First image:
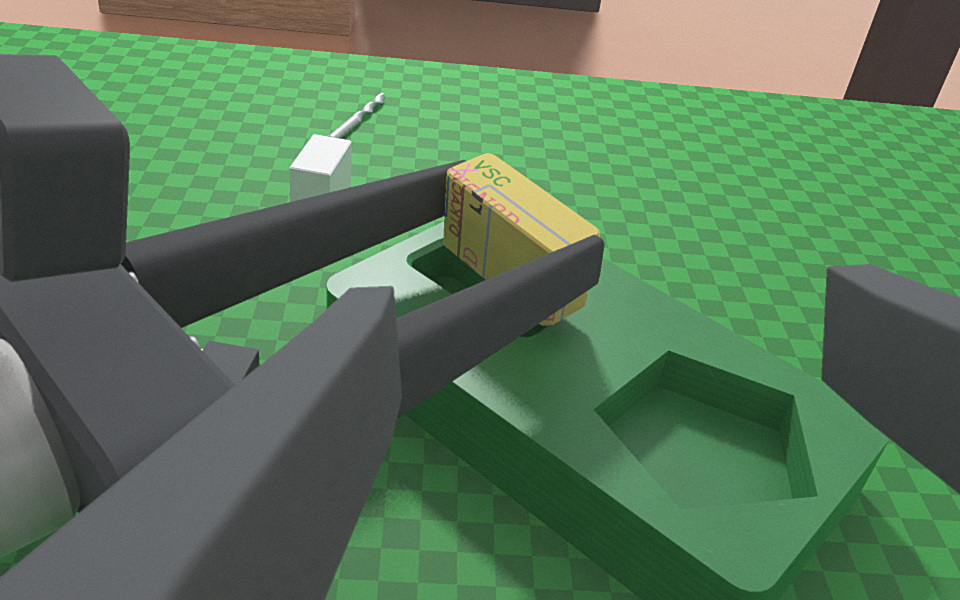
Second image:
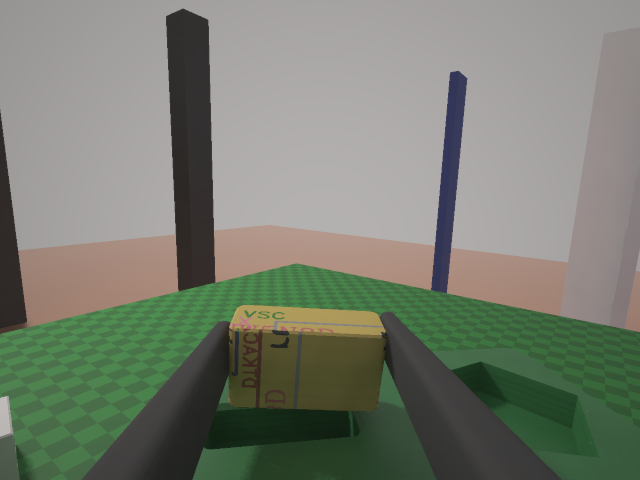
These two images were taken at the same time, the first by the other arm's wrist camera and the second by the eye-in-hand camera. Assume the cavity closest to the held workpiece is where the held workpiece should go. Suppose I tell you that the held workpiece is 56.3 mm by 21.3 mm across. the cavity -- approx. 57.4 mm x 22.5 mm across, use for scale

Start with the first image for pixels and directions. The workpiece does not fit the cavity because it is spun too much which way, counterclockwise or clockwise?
clockwise
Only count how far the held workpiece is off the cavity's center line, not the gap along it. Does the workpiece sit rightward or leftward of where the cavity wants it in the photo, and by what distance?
Rightward, 9.1 mm
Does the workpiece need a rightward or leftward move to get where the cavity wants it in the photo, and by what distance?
Leftward, 9.1 mm
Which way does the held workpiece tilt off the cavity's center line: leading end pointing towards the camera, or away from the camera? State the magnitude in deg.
away, 5.2°
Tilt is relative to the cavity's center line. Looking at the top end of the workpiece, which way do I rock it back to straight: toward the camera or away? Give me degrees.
Away from the camera, 5.2°
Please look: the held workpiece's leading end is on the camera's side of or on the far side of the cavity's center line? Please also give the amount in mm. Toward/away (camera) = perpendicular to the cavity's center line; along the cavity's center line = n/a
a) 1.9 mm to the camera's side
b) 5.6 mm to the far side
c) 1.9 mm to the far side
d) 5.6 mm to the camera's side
a
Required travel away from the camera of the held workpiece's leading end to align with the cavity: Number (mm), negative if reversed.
1.9
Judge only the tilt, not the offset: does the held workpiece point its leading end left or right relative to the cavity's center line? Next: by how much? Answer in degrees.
right, 1.2°
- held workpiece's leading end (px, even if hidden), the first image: x=512, y=272
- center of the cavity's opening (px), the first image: x=484, y=284
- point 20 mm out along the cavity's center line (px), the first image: x=490, y=238
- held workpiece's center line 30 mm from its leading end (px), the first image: x=520, y=204
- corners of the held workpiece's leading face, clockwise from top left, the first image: x=441, y=242, x=482, y=223, x=586, y=304, x=545, y=328
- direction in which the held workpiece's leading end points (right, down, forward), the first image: [-0.07, 0.73, 0.68]
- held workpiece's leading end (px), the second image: x=303, y=392
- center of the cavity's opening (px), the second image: x=282, y=418
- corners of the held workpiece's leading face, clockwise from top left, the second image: x=238, y=374, x=367, y=380, x=376, y=411, x=228, y=406
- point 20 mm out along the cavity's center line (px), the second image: x=283, y=371
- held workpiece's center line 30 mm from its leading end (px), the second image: x=309, y=323
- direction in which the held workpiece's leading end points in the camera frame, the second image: [-0.08, 0.96, 0.26]
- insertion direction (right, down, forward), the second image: [-0.03, 0.98, 0.18]
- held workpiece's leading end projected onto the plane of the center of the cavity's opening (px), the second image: x=303, y=410
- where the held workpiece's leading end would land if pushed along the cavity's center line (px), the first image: x=509, y=290
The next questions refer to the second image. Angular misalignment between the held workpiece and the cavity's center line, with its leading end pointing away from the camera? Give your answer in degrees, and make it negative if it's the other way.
4.7
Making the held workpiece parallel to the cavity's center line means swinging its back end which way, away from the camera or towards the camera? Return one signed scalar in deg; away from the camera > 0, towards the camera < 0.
4.7
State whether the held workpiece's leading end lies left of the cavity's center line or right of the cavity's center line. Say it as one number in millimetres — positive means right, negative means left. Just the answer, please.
8.0
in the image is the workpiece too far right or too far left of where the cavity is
too far right
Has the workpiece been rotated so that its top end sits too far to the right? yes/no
yes
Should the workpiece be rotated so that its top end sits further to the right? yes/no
no
